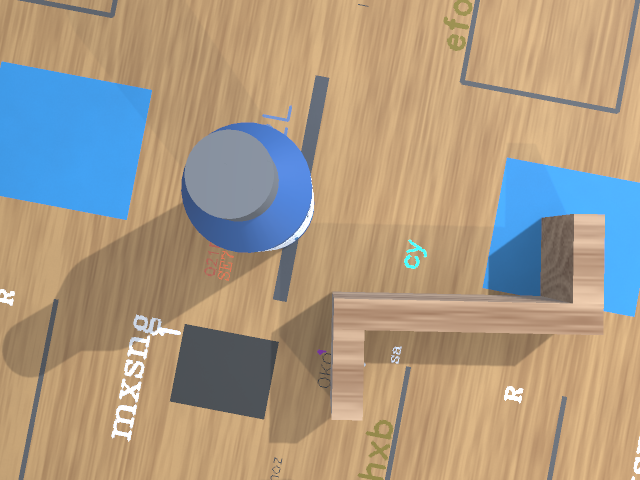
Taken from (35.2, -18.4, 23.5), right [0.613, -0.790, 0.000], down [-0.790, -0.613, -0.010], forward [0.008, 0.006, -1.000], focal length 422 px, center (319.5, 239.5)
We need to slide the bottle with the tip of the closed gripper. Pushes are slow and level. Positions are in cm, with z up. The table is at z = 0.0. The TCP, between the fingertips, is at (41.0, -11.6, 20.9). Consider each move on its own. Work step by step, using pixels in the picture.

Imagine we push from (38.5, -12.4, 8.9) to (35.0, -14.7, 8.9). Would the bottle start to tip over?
Center of mass: (257, 195)
Path: (244, 62) to (233, 182)
The push is 8.9 cm up, and the edge of the base is 2.5 cm past the center of mass.
Tipping takes table friction over about 0.3, and most tables have more.
Answer: Yes

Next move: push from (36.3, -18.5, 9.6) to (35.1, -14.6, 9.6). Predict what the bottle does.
Center of mass: (257, 195)
Path: (343, 221) to (227, 175)
The push is 9.6 cm up, and the edge of the base is 2.5 cm past the center of mass.
Tipping takes table friction over about 0.3, and most tables have more.
Answer: It starts to tip over.
